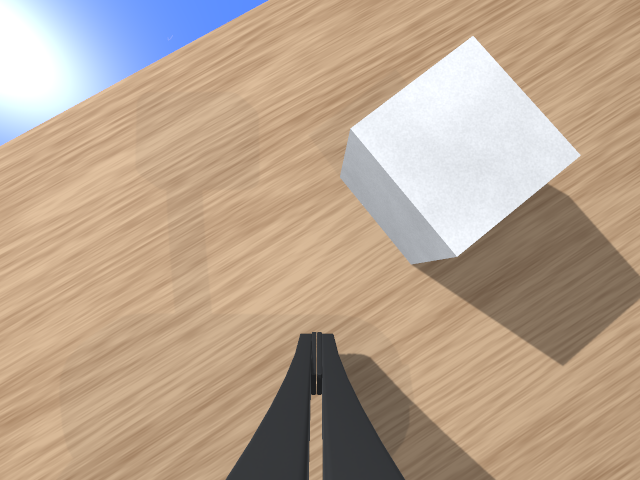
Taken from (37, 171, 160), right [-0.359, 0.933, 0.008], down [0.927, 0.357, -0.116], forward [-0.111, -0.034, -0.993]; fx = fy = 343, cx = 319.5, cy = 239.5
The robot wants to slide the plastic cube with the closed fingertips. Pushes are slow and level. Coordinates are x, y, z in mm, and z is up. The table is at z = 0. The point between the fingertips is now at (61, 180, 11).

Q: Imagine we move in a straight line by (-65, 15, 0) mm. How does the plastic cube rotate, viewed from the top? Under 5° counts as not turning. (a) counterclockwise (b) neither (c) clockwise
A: b

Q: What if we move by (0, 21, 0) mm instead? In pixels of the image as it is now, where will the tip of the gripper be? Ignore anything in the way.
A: (364, 360)
